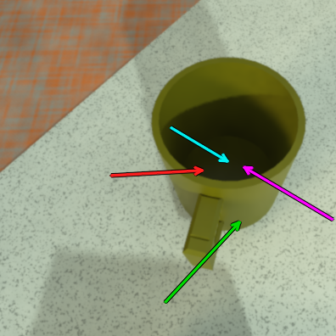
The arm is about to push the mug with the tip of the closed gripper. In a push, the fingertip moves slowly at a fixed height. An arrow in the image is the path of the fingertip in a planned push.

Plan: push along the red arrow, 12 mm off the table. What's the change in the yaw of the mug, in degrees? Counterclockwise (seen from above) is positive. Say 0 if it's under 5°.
-6

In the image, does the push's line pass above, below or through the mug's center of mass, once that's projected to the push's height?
Above it

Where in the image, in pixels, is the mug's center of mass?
[225, 167]
